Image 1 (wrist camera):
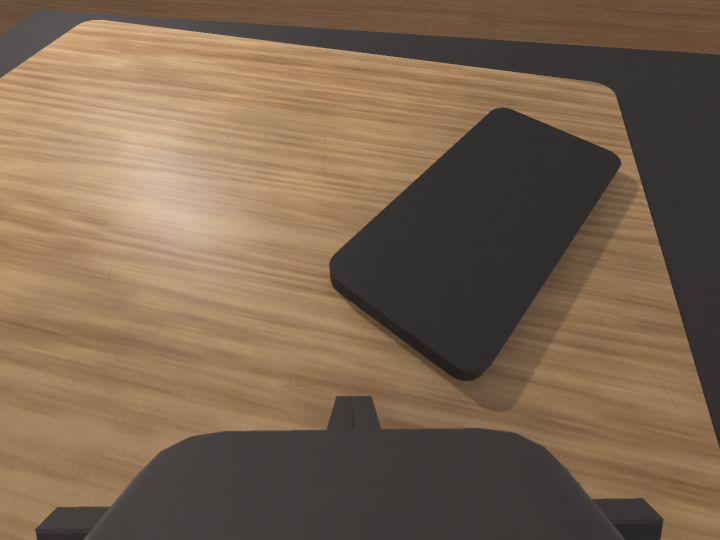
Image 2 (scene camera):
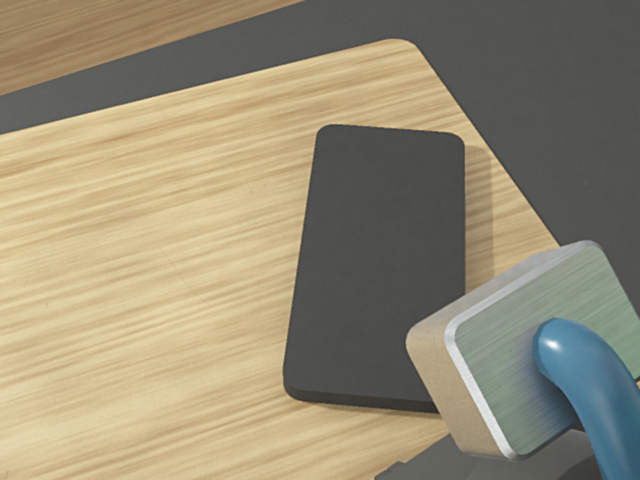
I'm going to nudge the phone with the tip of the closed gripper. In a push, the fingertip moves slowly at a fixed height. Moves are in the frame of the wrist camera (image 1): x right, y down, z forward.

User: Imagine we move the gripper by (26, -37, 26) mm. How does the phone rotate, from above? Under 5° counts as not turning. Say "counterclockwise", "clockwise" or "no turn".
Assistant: no turn

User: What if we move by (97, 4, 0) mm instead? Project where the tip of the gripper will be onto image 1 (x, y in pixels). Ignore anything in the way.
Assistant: (656, 426)
